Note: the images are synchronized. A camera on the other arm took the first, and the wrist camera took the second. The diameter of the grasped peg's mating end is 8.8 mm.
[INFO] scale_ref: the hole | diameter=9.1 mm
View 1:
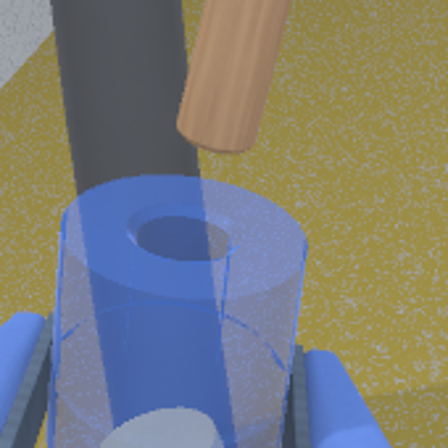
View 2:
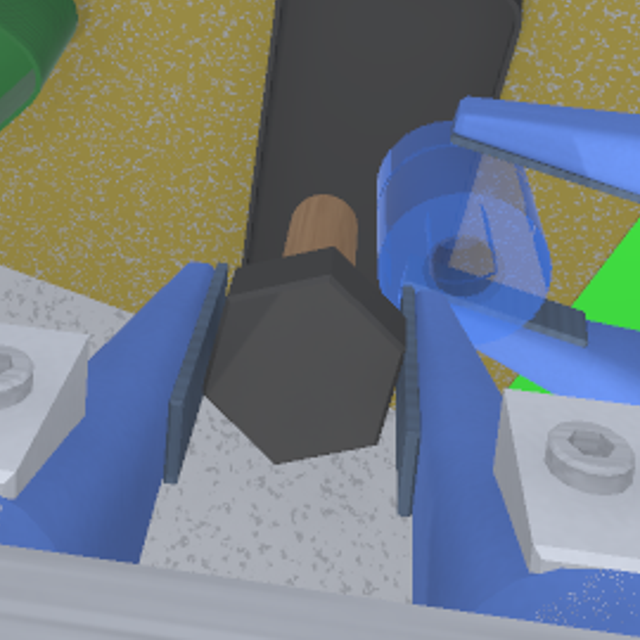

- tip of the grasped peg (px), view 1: (214,140)
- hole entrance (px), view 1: (184,231)
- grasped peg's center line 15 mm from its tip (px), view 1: (246,10)
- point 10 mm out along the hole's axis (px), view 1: (194,132)
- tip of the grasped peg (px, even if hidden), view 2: (324,224)
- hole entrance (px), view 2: (464,271)
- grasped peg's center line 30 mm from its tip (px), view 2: (308,333)
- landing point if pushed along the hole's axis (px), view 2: (324,222)
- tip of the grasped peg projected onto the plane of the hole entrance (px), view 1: (213,144)
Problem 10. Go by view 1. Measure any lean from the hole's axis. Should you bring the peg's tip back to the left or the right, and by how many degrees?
The right, 7.1°
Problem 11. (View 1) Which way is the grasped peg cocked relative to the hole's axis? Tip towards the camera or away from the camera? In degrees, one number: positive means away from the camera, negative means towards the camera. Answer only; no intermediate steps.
-2.9
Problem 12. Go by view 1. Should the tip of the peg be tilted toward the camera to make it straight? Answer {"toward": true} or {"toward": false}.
{"toward": false}
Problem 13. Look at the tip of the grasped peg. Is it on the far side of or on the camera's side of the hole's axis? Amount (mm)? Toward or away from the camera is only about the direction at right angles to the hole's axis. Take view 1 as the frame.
far side, 19.7 mm
